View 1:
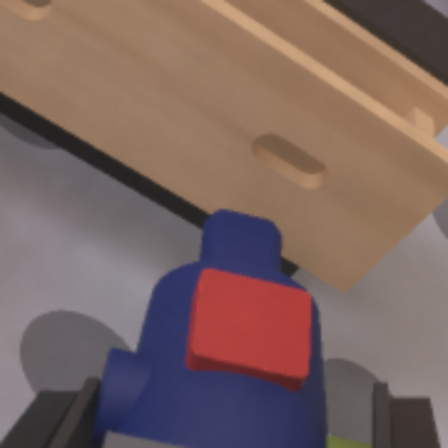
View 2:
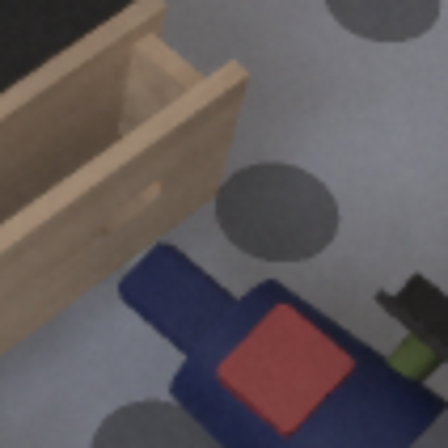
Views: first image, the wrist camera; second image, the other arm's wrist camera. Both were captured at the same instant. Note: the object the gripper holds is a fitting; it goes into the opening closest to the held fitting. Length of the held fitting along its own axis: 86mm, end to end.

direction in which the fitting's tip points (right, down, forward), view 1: [-0.01, -0.75, 0.66]
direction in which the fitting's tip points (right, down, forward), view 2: [-0.69, -0.66, 0.28]
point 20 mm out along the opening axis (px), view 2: (251, 311)

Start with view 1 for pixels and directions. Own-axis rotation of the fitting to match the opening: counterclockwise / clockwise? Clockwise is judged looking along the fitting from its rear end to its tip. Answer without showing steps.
clockwise

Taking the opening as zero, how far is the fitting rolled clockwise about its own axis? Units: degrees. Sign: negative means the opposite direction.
-20
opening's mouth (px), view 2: (132, 207)
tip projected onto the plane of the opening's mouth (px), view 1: (245, 208)
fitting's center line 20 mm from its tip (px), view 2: (258, 368)
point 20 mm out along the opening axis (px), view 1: (279, 276)
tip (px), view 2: (139, 265)

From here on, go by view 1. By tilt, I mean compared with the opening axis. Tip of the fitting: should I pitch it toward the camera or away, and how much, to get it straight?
Away, 4°

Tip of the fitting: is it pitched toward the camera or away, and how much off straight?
Toward, 4°
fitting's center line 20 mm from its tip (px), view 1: (231, 352)

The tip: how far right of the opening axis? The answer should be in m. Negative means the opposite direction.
-0.0046

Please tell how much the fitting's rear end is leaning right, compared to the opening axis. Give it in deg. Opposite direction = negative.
1
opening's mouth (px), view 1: (290, 161)

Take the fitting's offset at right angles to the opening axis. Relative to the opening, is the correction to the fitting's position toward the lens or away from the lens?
Toward the lens

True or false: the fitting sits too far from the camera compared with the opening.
True

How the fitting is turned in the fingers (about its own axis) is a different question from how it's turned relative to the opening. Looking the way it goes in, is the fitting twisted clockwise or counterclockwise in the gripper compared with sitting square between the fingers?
It's twisted clockwise in the gripper.
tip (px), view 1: (243, 223)
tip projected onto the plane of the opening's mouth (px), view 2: (123, 251)

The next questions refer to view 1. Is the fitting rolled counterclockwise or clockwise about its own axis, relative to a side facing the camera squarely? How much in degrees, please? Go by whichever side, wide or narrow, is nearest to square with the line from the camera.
11° clockwise

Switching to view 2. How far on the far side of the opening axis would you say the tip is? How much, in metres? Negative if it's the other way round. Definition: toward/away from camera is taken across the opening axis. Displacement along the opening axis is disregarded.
0.0077

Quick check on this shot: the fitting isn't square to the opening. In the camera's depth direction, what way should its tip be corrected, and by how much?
Away from the camera, 4°

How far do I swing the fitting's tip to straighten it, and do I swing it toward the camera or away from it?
4°, away from the camera
